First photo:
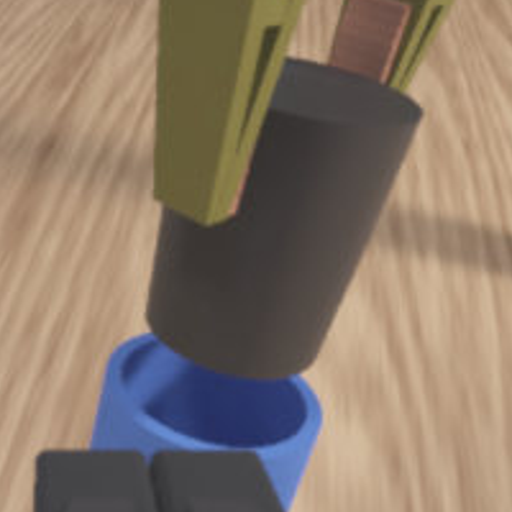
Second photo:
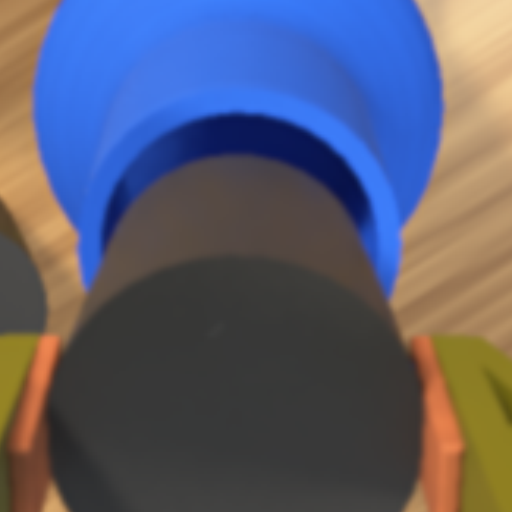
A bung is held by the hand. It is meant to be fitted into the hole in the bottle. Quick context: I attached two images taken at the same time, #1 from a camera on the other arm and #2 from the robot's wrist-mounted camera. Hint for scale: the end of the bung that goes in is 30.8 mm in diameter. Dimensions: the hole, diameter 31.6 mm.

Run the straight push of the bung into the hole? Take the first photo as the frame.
Yes. It's lined up and straight, so slide it straight in.
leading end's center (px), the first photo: (230, 328)
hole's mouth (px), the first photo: (213, 387)
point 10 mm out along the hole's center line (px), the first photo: (228, 338)
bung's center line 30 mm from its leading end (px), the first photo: (283, 152)
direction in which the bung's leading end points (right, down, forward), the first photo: [-0.14, 0.84, 0.52]
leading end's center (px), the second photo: (236, 283)
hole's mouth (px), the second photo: (239, 249)
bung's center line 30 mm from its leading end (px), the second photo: (235, 392)
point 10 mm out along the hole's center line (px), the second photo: (239, 277)
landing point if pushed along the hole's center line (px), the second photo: (236, 250)
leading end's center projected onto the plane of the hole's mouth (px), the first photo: (213, 386)
